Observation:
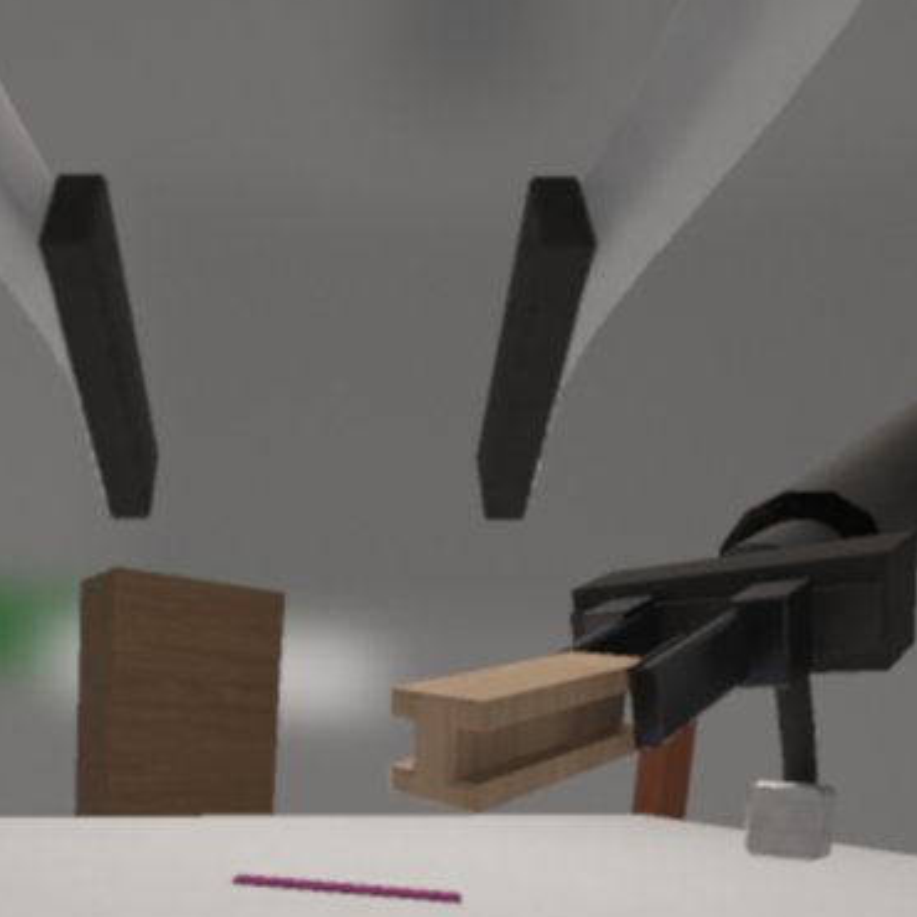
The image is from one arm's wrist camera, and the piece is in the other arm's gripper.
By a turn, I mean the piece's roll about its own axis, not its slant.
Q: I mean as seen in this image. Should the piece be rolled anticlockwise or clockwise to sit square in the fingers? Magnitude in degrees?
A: Anticlockwise, 8°

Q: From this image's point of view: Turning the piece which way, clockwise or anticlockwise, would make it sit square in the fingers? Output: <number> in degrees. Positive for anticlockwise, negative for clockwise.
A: +8
